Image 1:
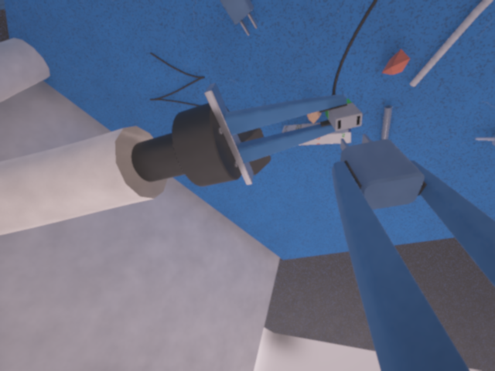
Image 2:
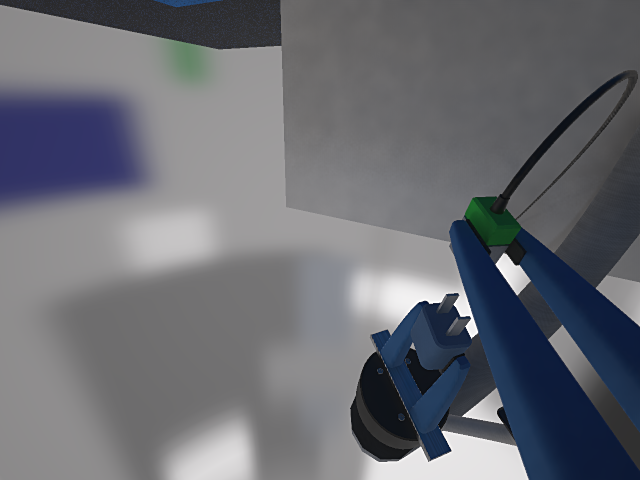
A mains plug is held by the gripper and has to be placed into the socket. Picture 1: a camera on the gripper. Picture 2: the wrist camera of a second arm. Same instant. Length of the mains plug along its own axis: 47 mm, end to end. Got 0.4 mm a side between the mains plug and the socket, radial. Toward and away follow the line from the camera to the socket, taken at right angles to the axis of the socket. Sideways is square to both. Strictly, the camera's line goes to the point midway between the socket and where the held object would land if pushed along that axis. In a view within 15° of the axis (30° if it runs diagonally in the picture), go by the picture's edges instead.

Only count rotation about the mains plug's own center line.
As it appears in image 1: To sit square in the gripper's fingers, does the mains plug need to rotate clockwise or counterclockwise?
clockwise
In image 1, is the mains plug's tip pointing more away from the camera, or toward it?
away
